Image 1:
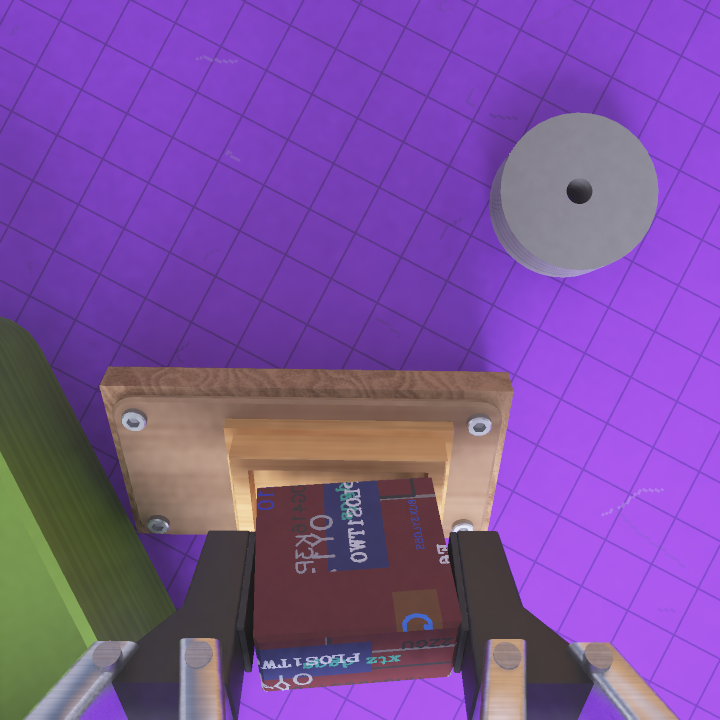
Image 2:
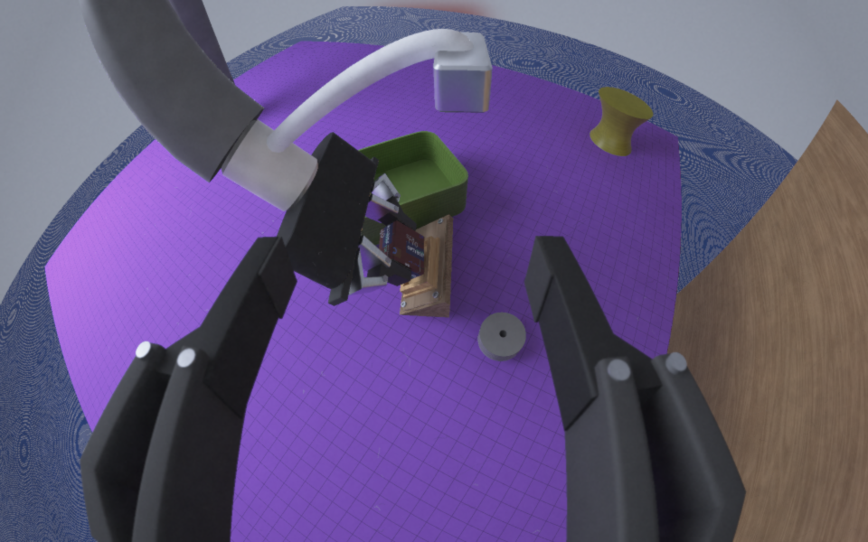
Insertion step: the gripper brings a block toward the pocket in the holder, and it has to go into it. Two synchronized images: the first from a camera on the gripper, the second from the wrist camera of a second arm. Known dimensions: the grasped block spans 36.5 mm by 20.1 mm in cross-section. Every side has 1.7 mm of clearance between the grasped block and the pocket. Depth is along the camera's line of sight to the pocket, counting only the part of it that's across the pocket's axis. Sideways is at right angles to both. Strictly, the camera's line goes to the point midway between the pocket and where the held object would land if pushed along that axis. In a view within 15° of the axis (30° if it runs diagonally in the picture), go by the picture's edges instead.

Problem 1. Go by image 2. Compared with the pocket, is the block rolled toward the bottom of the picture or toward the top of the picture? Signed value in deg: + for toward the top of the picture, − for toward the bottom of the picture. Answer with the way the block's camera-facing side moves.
0

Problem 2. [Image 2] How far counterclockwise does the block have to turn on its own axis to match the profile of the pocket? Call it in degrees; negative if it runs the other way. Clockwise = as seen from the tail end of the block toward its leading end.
0

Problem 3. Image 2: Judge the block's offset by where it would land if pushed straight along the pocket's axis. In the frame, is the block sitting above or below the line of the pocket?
Above

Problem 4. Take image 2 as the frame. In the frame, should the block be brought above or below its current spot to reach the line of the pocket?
Below

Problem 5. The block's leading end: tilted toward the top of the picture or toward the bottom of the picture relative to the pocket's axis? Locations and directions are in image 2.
up

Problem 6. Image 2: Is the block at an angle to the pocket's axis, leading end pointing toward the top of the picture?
yes

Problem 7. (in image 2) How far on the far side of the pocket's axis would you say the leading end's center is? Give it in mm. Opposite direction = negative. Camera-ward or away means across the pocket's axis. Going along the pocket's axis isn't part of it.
-6

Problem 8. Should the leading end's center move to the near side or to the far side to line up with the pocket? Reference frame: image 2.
far side
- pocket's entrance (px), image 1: (338, 507)
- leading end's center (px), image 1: (344, 509)
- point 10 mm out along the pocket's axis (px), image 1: (337, 542)
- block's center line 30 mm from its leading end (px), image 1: (356, 640)
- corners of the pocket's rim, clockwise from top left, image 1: (247, 470), (428, 472), (421, 541), (255, 539)
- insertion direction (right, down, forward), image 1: [0.01, -0.59, 0.81]
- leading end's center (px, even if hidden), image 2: (416, 259)
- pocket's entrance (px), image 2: (415, 263)
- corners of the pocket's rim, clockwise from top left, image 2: (407, 248), (427, 240), (424, 279), (403, 286)
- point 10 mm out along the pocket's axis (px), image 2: (407, 257)
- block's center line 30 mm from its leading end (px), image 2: (389, 245)
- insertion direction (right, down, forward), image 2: [0.63, 0.44, 0.65]
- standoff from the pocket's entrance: 6 mm
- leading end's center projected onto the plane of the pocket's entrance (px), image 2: (421, 262)
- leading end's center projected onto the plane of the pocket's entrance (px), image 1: (345, 488)

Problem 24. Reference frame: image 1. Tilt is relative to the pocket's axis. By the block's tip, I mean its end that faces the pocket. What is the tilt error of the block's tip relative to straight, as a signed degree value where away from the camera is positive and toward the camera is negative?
-4°

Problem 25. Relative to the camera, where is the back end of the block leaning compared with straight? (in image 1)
Away from the camera
